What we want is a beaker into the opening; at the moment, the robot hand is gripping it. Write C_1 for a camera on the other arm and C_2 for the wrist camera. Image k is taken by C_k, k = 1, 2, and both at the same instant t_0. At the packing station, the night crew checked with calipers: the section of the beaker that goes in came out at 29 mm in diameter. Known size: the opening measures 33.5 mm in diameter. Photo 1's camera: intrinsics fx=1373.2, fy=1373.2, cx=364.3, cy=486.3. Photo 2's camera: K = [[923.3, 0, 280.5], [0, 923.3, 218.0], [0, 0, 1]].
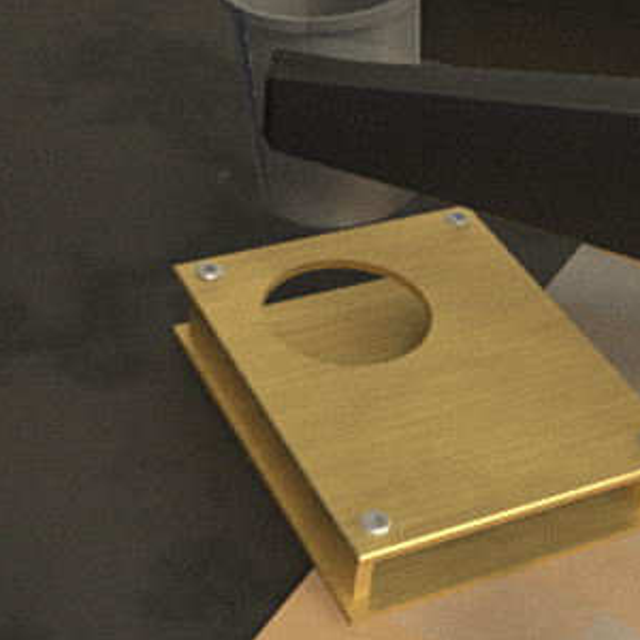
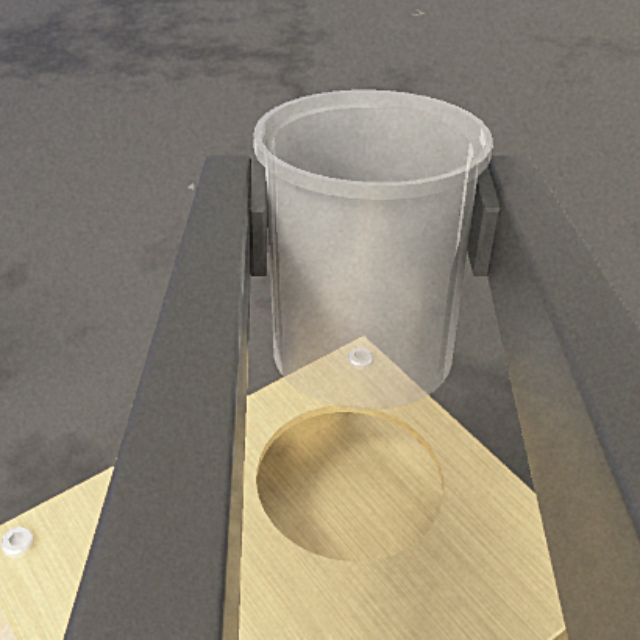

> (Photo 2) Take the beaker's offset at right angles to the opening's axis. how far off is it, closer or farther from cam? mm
farther, 4.1 mm
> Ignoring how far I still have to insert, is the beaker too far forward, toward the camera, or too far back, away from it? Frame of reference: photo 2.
It's too far back.
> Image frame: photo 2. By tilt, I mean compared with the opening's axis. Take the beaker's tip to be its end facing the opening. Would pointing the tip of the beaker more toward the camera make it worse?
Yes
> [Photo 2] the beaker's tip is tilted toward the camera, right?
yes
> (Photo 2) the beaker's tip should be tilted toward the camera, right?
no
